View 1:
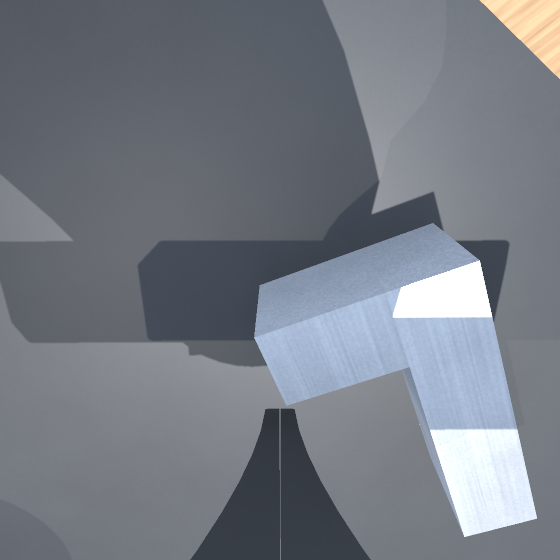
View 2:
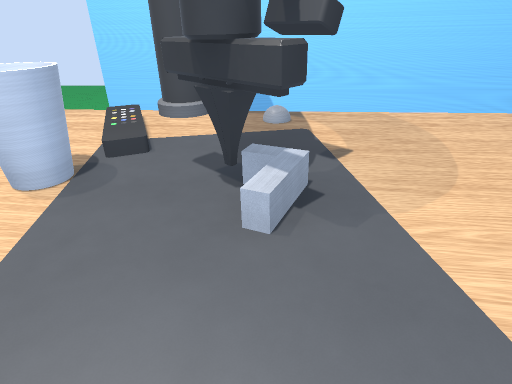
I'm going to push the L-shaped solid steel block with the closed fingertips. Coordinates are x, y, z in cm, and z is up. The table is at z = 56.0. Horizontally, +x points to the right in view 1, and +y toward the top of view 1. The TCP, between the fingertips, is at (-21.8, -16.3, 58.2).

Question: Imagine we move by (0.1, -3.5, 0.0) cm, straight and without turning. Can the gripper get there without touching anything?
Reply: Yes.

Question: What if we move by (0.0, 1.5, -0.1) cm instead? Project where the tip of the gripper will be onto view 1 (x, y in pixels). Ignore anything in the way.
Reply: (280, 368)

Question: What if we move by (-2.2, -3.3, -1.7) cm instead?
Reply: (217, 457)
